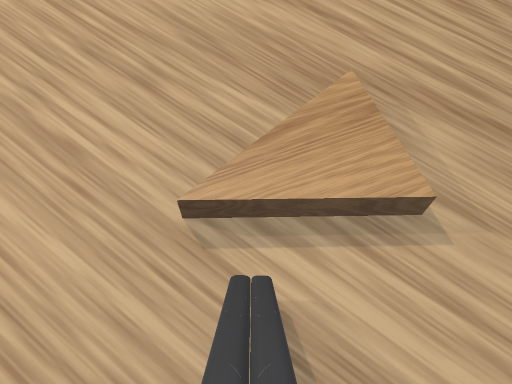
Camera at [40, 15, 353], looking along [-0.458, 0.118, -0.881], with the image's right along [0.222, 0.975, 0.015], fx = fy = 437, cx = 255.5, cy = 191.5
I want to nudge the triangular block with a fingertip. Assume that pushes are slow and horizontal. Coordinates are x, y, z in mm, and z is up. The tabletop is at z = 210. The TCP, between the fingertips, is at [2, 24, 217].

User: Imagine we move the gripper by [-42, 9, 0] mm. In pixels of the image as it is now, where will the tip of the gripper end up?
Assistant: [249, 171]

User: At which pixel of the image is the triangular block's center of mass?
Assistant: [321, 161]

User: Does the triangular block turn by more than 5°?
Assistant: Yes.
